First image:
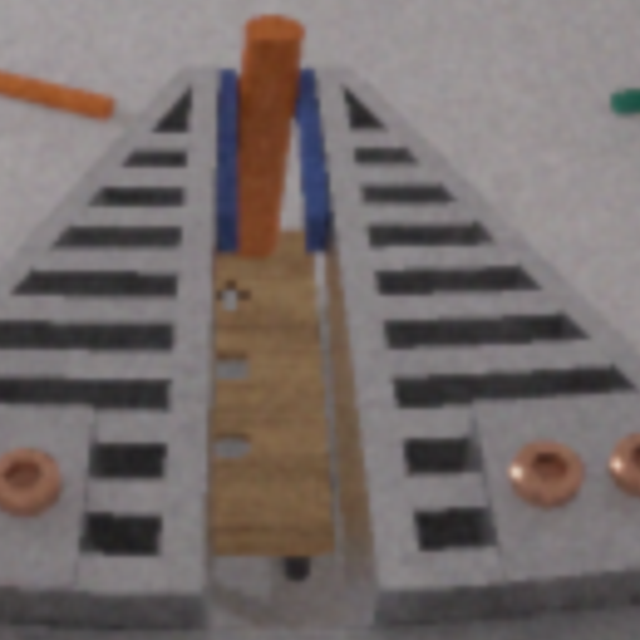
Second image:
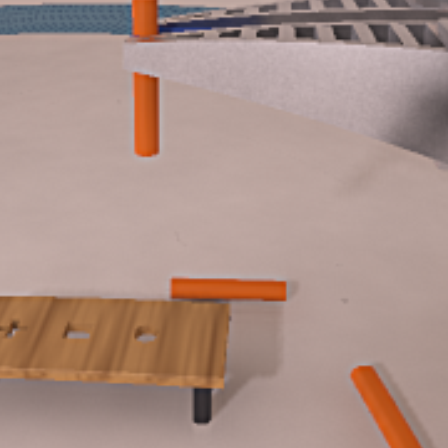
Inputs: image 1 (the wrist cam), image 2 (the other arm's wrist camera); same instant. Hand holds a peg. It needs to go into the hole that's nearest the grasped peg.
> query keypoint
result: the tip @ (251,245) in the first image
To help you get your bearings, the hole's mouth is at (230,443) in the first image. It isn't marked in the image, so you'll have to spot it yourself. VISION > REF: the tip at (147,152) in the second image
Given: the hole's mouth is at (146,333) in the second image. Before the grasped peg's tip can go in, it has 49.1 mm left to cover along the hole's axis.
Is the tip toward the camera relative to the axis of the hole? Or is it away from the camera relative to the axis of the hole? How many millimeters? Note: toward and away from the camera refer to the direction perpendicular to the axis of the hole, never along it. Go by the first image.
toward, 1.1 mm

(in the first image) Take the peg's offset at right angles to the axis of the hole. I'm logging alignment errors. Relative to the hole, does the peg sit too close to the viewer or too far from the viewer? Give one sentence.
It sits too close to the viewer.

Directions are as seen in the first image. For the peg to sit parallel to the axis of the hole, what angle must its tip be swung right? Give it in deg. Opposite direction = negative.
5

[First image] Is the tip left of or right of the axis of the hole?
right

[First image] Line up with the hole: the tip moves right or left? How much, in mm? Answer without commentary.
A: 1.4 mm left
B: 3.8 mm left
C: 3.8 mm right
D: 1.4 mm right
B

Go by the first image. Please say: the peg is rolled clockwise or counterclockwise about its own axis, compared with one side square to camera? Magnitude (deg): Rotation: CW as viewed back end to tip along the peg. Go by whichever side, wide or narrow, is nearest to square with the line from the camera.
Hard to tell from this view: probably between 4° clockwise and 30° counterclockwise. I'd look again from closer, or from another side.

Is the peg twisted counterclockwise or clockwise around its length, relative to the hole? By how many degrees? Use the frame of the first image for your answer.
counterclockwise, 6°
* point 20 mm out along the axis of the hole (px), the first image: (228,371)
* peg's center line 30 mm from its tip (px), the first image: (270,72)
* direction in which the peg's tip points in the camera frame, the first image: [-0.08, 0.83, 0.55]
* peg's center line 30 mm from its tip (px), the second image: (145,26)
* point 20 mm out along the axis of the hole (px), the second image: (143,266)
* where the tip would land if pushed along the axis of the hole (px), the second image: (152,325)
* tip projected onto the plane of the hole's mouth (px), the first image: (252,448)
